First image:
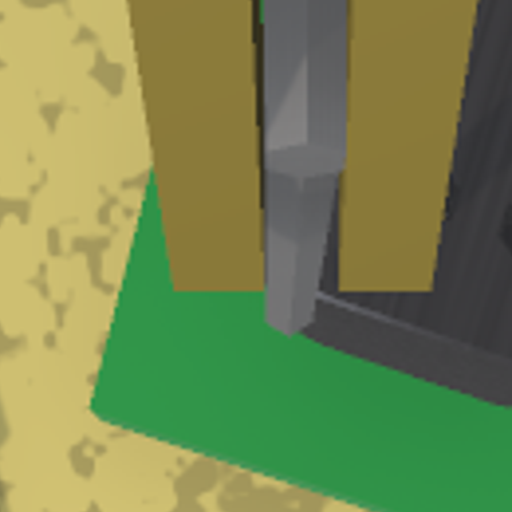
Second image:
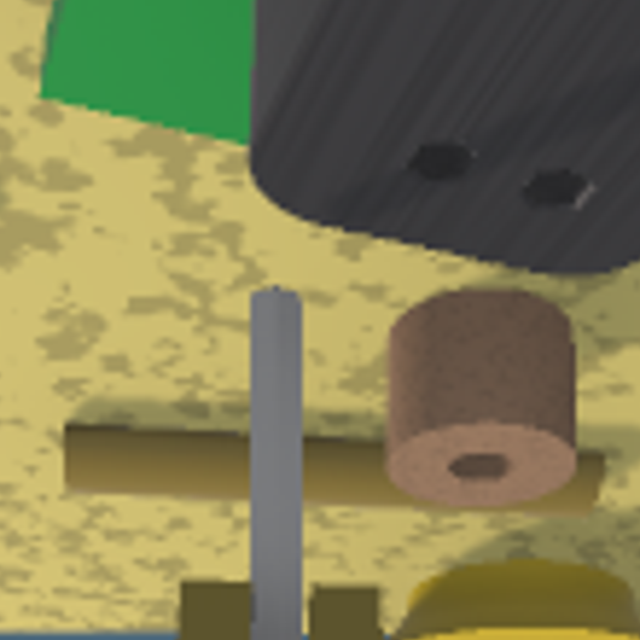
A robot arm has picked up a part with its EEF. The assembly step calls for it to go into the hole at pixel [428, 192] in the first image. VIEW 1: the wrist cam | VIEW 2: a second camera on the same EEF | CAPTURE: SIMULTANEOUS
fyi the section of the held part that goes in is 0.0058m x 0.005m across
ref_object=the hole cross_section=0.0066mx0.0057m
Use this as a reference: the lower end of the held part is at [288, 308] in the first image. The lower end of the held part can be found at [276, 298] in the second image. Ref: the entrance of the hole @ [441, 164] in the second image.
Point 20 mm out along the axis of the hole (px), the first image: [454, 107]
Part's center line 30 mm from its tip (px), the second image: [276, 574]
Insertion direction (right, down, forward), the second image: [0.03, -0.96, 0.28]
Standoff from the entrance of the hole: 0.0066 m
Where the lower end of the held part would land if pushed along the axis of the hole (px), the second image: [278, 242]
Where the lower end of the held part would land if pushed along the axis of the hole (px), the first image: [289, 324]

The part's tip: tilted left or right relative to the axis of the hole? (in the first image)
Left

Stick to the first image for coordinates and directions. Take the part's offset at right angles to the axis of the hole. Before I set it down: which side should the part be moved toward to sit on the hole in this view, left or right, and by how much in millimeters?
Right, 13.1 millimeters

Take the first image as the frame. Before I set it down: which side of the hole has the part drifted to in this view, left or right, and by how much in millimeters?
Left, 13.1 millimeters

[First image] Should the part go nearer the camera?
No

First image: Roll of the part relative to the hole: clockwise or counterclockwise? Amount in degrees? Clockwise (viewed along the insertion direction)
Counterclockwise, 18°

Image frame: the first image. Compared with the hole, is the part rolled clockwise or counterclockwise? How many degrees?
Counterclockwise, 18°

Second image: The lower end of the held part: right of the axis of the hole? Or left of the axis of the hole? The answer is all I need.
Left

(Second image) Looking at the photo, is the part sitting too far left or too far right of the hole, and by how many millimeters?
Too far left, 16.0 mm
